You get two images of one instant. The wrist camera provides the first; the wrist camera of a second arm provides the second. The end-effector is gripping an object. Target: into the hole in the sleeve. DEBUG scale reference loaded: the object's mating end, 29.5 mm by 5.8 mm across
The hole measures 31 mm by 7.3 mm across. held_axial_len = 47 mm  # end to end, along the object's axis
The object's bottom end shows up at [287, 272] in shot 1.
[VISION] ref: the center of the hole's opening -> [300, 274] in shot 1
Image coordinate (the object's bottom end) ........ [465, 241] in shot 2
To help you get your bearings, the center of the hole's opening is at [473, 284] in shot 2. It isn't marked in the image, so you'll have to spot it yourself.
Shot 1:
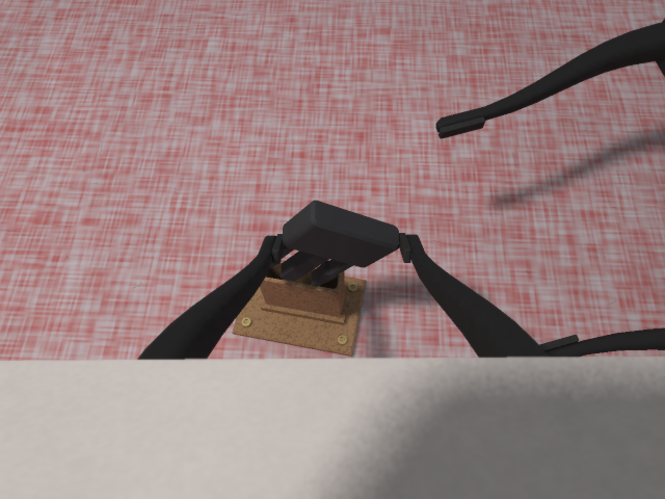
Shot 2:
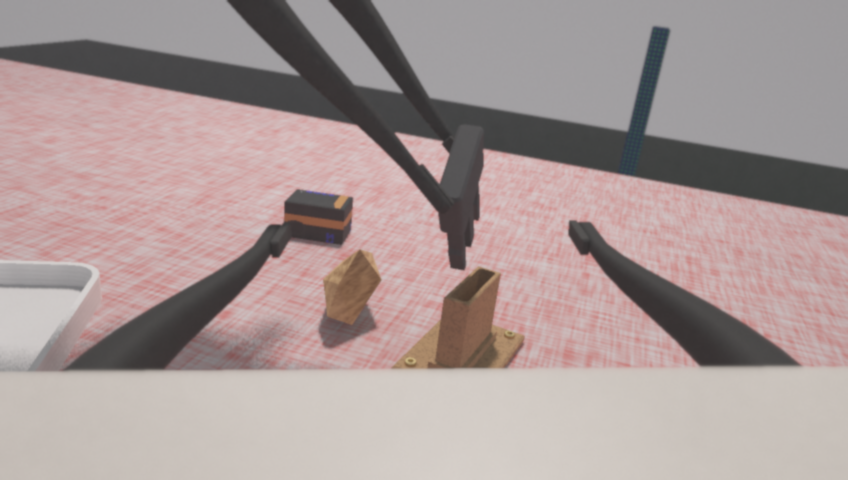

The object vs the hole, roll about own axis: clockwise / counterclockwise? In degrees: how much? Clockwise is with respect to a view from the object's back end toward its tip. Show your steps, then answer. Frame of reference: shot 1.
Across its tip, its midline runs from [287, 280] to [287, 265]
Matched to the hole, that would run from [285, 279] to [289, 266]
So it's rolled about 11° counterclockwise
Answer: counterclockwise, 11°
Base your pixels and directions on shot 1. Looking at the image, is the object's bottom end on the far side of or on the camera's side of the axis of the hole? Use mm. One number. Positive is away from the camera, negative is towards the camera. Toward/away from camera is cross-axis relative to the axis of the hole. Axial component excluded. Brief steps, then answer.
Shot 1: tip at [287, 272], hole at [300, 274]
Shot 2: tip at [465, 241], hole at [473, 284]
Let g be the gap along the axis, d the offset away from shot 1's camera, and s the offset to the right in shot 1
s ≈ -4.9 mm
In shot 1 it looks 1.6 mm out along the axis: 0.42 g + 0.91 d + 0.02 s = 1.6
In shot 2 it looks 15.9 mm out along the axis: 0.9 g + 0.04 d - 0.44 s = 15.9
Solving: g = 15.5 mm, d = -5.3 mm
Answer: -5.3
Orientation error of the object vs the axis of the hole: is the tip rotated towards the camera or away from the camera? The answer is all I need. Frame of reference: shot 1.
away
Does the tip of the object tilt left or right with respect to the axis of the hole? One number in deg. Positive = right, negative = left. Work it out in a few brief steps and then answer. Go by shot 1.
Tip at [287, 272]
30 mm back along its center line: [330, 244]
If it were straight, that would be at [278, 234]
The difference has a component of 48.8 px right
At about 3.04 px/mm, that's 48.8 / 3.04 = 16.1 mm
Its back end leans asin(16.1 / 30) = 32° that way, so its tip points left
Answer: -32
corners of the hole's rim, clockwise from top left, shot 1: [265, 260], [340, 273], [336, 289], [261, 276]
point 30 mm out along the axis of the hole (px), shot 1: [294, 239]
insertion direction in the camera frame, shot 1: [0.02, 0.45, 0.89]
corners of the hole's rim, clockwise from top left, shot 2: [448, 296], [480, 267], [496, 272], [467, 302]
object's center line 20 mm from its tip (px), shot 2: [463, 209]
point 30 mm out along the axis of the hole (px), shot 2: [485, 212]
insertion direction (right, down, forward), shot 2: [-0.11, 0.91, 0.39]
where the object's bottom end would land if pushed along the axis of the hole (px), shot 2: [460, 276]
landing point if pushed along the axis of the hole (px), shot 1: [291, 288]
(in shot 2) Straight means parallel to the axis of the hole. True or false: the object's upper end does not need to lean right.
false
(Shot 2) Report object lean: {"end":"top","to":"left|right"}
{"end":"top","to":"left"}
